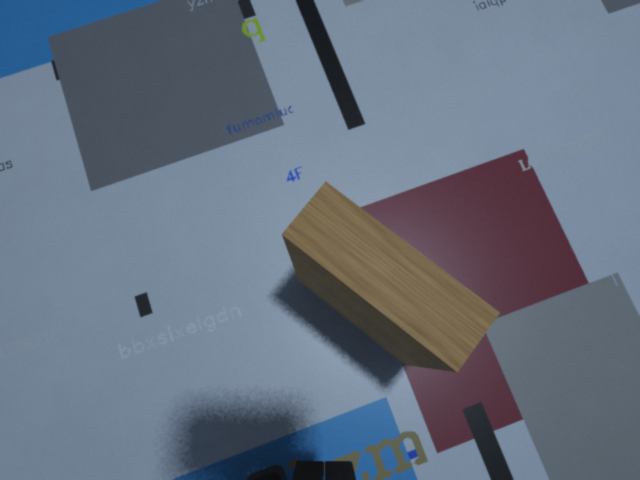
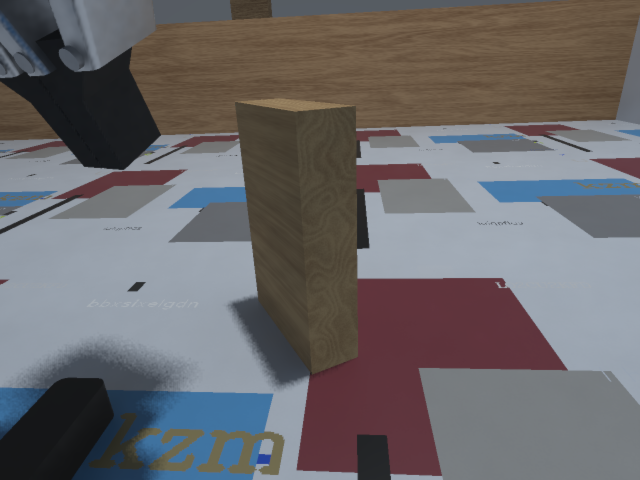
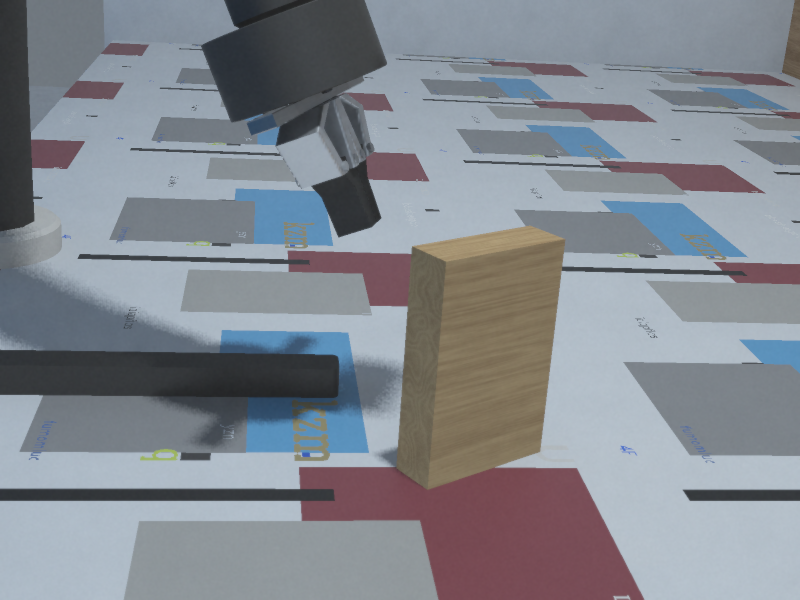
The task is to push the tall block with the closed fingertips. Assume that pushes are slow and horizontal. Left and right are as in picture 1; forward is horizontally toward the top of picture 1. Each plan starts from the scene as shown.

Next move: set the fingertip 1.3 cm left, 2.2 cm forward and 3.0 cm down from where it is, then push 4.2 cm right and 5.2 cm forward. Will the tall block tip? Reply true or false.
true

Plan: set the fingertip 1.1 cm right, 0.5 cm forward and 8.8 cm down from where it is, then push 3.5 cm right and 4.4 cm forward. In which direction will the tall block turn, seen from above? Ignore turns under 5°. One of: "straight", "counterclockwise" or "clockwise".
counterclockwise
